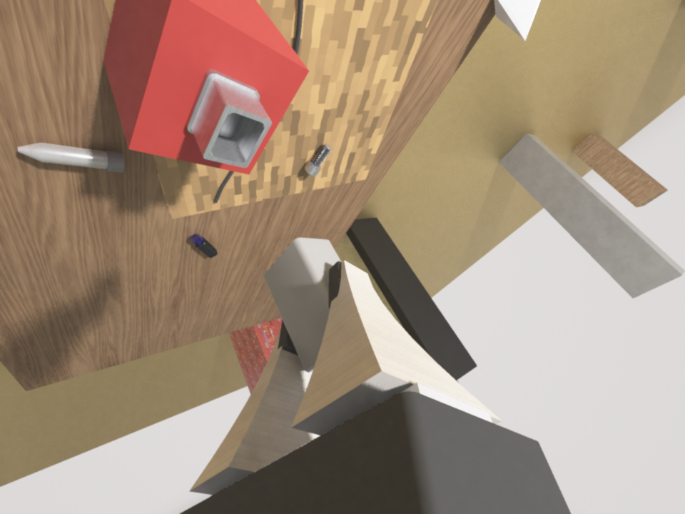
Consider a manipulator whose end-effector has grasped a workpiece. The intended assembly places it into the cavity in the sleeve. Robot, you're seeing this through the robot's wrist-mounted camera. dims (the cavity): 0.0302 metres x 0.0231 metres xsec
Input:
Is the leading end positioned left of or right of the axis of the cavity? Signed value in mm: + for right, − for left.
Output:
-0.6
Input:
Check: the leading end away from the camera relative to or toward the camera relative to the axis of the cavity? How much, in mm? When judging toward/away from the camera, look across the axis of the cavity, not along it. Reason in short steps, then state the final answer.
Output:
Leading end at [295, 257], cavity at [237, 139]
Gap along the axis ≈ 88.5 mm
Pushed straight in, it lands at [233, 132]
Its miss has a component of 8.4 px toward the camera
Scale that way ≈ 1.49 px/mm
Offset = 8.4 / 1.49 = 5.6 mm
Answer: 5.6 mm toward
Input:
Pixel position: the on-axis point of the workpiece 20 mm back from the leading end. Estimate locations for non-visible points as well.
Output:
[314, 294]
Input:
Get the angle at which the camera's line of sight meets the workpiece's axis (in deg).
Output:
63
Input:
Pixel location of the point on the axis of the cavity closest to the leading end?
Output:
[299, 261]
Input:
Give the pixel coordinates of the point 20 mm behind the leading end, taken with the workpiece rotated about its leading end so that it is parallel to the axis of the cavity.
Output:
[314, 294]
